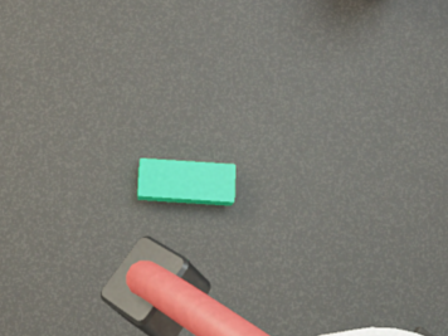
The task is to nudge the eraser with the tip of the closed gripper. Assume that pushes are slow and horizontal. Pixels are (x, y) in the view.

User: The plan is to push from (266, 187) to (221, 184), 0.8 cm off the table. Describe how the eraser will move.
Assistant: It slides along with almost no turn.
